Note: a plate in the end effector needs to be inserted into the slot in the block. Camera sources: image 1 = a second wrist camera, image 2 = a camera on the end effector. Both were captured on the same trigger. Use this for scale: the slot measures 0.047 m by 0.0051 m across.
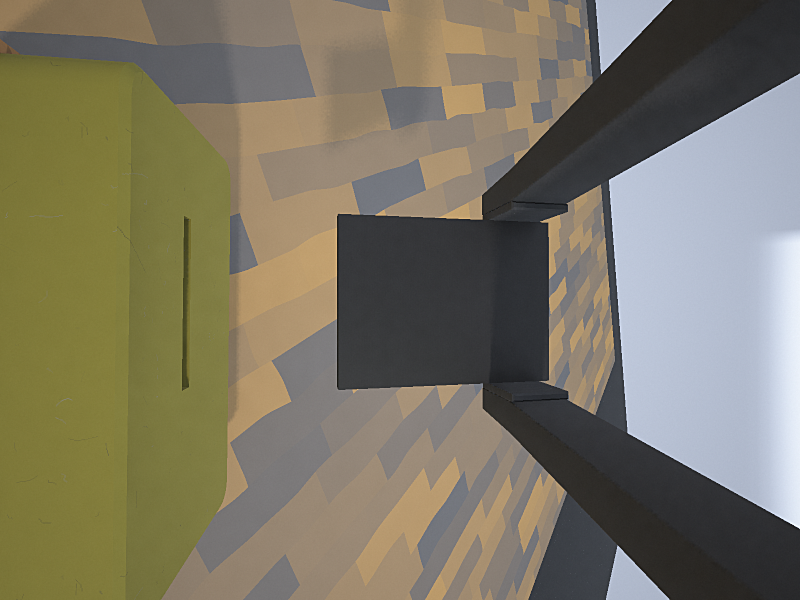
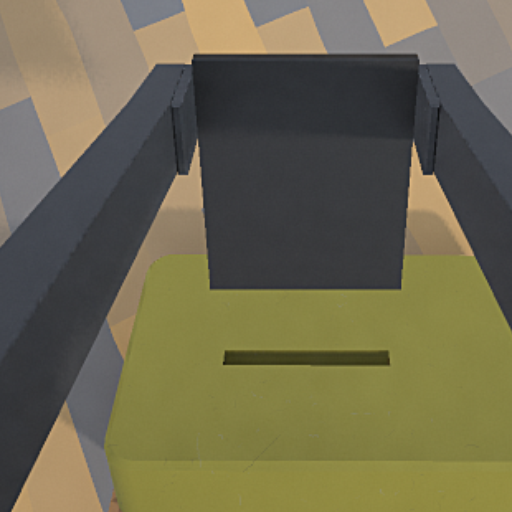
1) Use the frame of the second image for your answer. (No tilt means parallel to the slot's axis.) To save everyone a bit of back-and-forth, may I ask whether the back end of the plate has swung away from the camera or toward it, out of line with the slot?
Away

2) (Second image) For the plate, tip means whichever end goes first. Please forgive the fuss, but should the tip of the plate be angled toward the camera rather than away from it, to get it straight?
No

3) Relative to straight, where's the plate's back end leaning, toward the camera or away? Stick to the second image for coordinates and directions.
It's leaning away from the camera.

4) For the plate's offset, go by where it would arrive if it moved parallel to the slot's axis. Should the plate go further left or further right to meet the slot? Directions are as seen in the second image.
right

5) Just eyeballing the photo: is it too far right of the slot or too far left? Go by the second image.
It's too far left.

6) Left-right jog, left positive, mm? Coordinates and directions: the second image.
-1 mm

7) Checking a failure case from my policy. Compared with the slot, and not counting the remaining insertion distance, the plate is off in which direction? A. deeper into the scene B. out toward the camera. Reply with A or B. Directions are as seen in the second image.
B
